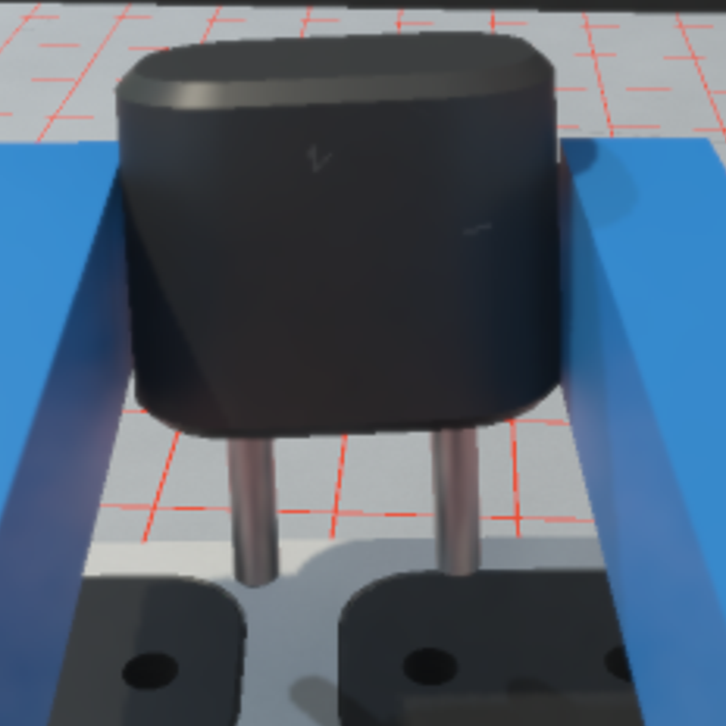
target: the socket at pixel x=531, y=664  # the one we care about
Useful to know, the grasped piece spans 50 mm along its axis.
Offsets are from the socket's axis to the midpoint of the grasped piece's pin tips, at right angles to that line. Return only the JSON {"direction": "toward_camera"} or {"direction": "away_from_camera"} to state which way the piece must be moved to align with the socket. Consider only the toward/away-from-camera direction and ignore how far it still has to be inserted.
{"direction": "toward_camera"}

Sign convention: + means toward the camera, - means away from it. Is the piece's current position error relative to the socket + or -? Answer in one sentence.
The error is -.

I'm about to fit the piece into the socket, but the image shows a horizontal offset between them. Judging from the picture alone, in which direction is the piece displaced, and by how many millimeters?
Left, 16.4 mm.

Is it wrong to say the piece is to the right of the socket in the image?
Yes

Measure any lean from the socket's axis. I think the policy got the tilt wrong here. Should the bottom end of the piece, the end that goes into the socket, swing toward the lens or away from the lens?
away

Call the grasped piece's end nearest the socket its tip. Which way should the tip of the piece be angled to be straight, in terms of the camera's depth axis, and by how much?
Away from the camera, 8°

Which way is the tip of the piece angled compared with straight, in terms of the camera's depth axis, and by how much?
Toward the camera, 8°

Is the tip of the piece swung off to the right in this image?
Yes.

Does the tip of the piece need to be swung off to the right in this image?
No.
